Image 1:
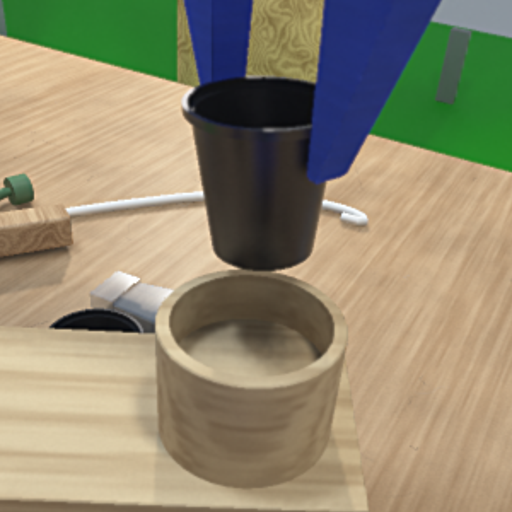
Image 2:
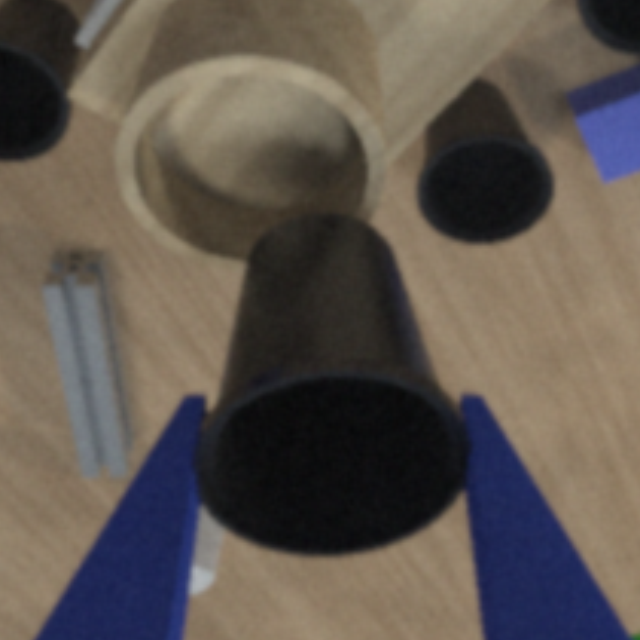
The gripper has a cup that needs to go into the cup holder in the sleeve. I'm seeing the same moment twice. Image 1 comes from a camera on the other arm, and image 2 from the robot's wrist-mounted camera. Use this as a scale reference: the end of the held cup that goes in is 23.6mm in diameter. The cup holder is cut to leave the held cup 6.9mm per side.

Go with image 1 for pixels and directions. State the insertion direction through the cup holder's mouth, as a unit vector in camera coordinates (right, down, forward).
[-0.08, 0.79, 0.61]

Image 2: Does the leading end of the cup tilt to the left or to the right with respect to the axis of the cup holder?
left

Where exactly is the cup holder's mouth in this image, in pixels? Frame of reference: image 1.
(252, 321)

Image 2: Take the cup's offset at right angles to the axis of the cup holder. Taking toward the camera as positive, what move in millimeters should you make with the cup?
9.6 mm

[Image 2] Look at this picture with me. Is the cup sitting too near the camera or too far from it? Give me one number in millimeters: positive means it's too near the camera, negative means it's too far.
-9.6 mm

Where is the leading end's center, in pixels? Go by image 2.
(321, 272)

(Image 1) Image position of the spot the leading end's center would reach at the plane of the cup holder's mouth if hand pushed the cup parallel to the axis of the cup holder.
(259, 283)

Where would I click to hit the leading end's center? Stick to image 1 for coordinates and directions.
(262, 245)

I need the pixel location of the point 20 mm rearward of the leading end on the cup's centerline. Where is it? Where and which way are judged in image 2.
(327, 378)

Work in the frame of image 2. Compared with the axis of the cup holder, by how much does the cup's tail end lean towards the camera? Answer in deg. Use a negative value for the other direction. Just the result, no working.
+2

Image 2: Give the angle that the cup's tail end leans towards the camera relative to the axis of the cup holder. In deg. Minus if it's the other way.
+2

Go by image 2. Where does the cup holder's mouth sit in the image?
(251, 173)

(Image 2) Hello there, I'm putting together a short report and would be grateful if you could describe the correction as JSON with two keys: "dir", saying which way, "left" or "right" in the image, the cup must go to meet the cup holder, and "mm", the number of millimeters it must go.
{"dir": "left", "mm": 11.9}

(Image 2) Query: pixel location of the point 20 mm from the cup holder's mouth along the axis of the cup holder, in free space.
(240, 264)

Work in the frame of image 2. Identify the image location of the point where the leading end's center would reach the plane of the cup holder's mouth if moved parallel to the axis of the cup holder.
(321, 224)

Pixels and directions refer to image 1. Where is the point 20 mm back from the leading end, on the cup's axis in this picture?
(264, 164)
